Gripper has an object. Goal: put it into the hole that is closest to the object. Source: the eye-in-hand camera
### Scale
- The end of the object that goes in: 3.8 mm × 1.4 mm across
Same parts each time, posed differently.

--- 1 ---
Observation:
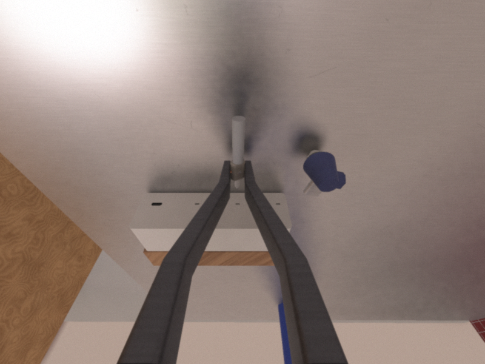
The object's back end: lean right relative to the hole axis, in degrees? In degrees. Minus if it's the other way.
2
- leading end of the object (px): (237, 187)
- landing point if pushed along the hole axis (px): (237, 206)

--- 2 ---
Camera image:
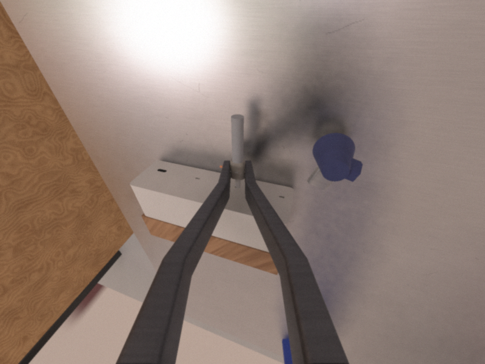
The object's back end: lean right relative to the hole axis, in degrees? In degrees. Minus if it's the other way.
0
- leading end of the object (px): (237, 188)
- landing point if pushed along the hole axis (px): (237, 190)

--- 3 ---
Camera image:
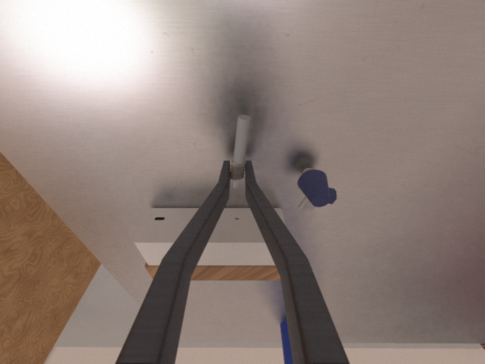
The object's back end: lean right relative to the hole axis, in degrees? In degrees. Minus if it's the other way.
6
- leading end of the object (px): (235, 188)
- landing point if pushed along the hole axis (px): (236, 220)

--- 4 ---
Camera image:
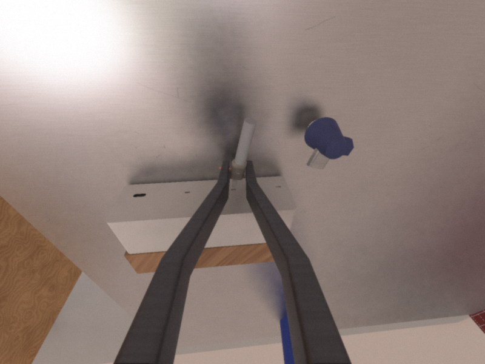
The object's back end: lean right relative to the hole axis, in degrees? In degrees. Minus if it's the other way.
11
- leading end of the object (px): (233, 187)
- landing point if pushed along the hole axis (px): (233, 188)

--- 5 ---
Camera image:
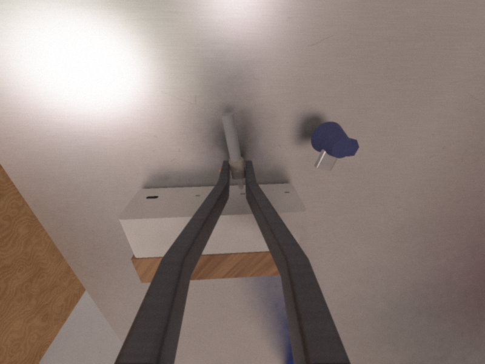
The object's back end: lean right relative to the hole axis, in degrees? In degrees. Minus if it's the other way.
-8
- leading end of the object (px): (241, 189)
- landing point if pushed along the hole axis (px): (241, 195)

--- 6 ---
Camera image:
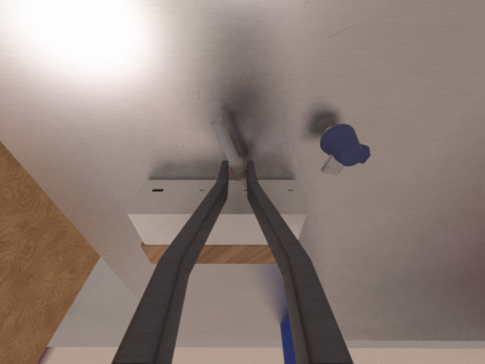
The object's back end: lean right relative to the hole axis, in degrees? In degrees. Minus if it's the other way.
-19
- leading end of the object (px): (246, 187)
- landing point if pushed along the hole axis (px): (246, 192)

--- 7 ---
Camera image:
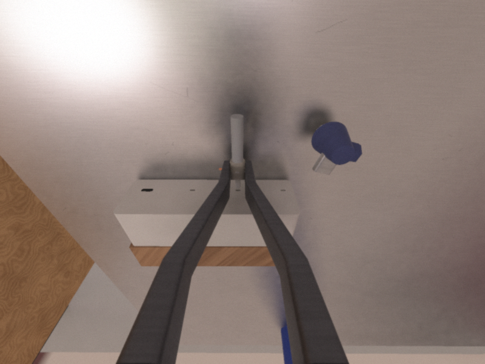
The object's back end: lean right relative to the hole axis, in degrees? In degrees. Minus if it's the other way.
0
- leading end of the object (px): (237, 188)
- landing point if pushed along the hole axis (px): (237, 190)

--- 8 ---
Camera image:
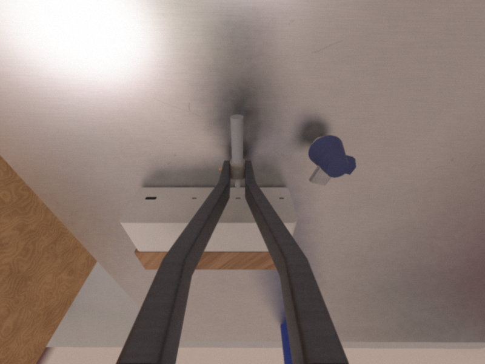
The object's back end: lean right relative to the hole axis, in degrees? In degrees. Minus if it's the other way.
0
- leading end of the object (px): (237, 188)
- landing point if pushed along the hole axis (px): (238, 198)
